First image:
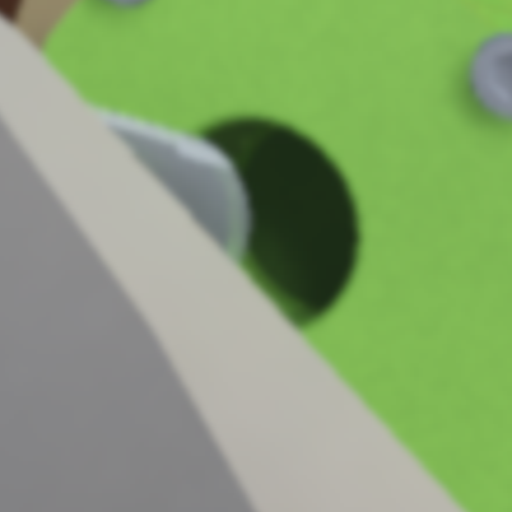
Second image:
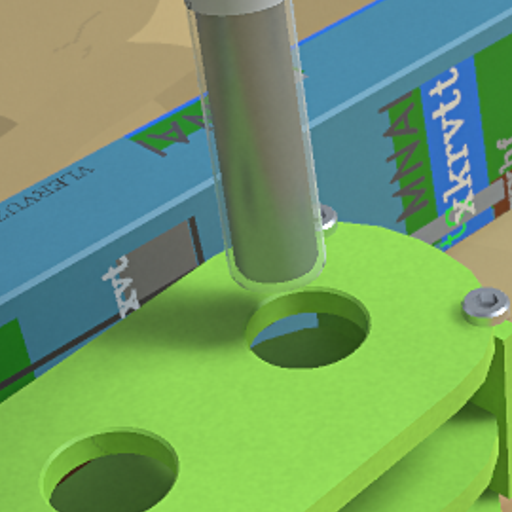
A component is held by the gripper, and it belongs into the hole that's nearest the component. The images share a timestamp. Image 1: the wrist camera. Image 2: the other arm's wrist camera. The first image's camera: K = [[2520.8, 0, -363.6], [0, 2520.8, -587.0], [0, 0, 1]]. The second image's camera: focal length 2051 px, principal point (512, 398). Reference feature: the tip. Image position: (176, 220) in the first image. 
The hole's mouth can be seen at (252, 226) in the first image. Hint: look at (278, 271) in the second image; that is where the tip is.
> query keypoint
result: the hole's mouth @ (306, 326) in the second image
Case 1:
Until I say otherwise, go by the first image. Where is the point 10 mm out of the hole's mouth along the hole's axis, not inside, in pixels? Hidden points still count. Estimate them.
(206, 234)

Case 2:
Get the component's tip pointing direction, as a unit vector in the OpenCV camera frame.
[0.58, 0.34, 0.74]

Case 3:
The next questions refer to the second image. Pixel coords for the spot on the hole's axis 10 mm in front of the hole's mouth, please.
(298, 255)

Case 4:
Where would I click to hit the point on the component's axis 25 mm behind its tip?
(247, 58)

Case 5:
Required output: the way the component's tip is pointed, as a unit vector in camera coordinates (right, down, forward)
[0.07, 0.85, 0.53]

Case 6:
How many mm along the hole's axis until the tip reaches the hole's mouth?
6 mm

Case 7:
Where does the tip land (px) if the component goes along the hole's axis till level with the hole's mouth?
(284, 317)

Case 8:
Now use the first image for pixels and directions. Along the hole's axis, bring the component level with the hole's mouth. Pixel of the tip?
(206, 215)

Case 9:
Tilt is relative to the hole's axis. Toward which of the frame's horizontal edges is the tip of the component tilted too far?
Toward the bottom edge

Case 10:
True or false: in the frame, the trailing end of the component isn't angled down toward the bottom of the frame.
True

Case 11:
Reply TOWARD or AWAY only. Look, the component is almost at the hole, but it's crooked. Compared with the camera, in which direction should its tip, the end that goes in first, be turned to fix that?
AWAY

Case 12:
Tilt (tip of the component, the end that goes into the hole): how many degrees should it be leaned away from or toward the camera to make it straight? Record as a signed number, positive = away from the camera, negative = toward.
5°

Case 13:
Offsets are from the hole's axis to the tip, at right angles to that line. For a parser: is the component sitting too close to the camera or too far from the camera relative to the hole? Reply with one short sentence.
It is too far from the camera.

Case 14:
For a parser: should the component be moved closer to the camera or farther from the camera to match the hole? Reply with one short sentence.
It should be moved closer to the camera.
